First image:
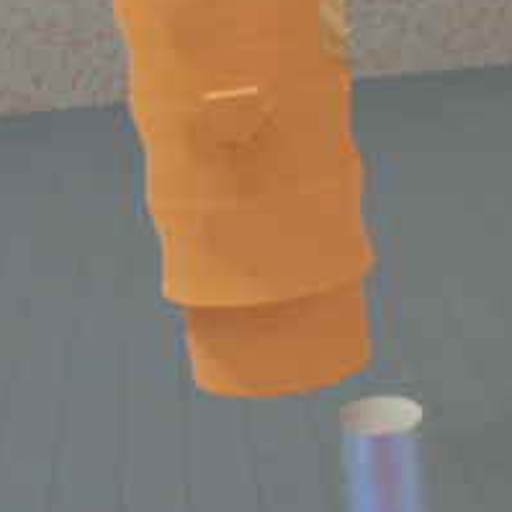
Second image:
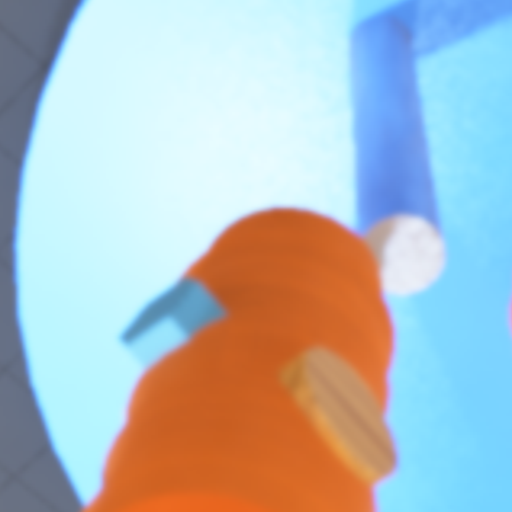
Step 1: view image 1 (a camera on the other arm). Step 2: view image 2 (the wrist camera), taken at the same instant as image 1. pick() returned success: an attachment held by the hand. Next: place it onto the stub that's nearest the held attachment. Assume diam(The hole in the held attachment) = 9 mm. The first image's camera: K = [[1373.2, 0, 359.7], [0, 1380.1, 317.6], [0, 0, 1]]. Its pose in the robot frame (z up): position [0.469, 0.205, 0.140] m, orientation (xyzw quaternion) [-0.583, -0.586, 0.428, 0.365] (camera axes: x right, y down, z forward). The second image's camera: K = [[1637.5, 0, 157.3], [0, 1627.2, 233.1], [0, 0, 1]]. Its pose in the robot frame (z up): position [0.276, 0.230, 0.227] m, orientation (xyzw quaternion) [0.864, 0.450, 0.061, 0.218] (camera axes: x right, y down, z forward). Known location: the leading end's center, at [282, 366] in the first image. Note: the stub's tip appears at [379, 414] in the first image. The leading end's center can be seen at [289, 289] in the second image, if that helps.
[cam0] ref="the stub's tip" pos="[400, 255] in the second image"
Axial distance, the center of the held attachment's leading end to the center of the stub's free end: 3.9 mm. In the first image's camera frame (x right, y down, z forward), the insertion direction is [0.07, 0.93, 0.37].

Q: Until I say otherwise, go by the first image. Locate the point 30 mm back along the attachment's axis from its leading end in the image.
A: [238, 80]
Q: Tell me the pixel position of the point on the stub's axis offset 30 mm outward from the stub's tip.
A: [359, 127]
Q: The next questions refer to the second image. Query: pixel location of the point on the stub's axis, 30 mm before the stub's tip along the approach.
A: [416, 413]
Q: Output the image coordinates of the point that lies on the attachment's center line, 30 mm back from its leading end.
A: [250, 447]
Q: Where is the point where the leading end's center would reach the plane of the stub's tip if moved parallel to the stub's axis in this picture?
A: [290, 271]
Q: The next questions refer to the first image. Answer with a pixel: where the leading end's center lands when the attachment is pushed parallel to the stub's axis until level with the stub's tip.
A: [285, 400]
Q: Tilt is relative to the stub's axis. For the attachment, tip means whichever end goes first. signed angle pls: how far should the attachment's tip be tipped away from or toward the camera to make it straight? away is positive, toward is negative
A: +4.4°
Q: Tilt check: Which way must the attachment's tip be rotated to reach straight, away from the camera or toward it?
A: The tip must be rotated 4.4° away from the camera.
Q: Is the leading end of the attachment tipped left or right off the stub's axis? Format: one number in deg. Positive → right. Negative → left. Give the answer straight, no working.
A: 3.0
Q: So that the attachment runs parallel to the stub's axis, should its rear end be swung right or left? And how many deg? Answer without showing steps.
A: Right, 3.0°
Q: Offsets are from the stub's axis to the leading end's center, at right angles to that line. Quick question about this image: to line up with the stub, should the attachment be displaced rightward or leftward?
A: It should be displaced rightward.
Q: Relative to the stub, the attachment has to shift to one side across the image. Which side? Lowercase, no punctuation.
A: right
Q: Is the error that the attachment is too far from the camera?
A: Yes
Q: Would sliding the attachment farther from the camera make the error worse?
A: Yes
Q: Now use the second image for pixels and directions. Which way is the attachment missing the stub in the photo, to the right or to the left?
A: It's missing it to the left.
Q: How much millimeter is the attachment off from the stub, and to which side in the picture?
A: 11.1 mm to the left
